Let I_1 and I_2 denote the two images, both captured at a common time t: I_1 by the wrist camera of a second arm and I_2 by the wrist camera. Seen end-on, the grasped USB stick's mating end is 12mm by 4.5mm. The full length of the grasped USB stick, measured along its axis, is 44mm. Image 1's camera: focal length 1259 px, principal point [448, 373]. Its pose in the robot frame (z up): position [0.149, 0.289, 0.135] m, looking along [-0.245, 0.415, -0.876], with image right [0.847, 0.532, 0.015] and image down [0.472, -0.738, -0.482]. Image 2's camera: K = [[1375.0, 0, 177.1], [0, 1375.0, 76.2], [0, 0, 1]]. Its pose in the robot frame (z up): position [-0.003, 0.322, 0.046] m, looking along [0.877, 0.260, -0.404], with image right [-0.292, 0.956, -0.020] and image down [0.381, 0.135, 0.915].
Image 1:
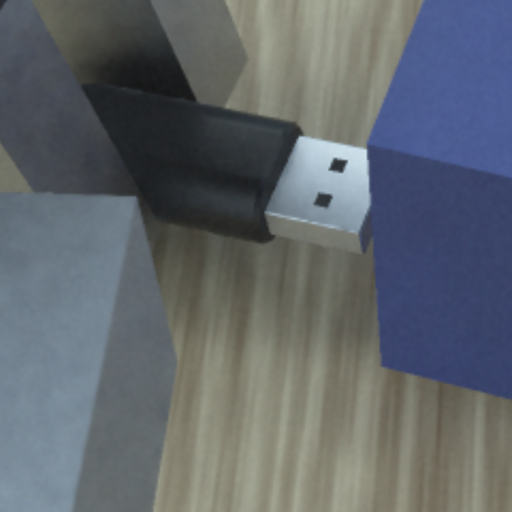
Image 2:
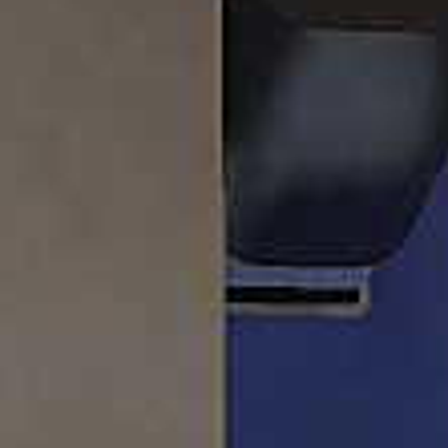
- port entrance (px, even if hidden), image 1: [412, 212]
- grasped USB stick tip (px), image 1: [379, 204]
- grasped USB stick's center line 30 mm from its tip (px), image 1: [145, 155]
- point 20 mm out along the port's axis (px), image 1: [251, 173]
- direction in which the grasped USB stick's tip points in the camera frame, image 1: [0.96, 0.22, -0.19]
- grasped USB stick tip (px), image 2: [288, 261]
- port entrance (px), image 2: [284, 275]
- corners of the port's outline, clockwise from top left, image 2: [210, 246], [357, 249], [359, 305], [209, 302]
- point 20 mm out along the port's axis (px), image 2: [307, 197]
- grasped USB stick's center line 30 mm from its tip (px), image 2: [338, 90]
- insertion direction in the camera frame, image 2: [-0.01, 0.40, 0.91]
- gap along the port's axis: 4.1 mm
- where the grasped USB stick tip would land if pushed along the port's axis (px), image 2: [284, 275]
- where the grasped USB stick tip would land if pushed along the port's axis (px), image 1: [412, 212]

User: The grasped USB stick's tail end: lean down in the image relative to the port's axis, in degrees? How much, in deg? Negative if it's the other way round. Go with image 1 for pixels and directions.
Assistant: 1

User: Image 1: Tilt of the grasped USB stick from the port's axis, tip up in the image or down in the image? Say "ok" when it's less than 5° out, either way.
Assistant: ok

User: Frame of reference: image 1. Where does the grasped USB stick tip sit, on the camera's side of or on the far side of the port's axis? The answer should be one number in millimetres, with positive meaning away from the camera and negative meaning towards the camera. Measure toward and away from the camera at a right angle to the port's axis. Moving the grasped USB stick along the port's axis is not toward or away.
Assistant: 0.0

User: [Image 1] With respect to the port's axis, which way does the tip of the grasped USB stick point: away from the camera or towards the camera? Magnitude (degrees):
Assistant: towards, 4°

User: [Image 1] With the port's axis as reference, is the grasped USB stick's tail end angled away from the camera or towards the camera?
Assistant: away

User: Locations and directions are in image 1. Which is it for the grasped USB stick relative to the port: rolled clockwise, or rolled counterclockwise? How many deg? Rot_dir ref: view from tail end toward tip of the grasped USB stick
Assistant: 0°

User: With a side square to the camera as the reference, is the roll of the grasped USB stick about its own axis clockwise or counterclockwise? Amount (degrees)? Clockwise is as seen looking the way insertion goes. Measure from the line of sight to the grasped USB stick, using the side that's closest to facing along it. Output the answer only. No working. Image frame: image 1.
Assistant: counterclockwise, 35°
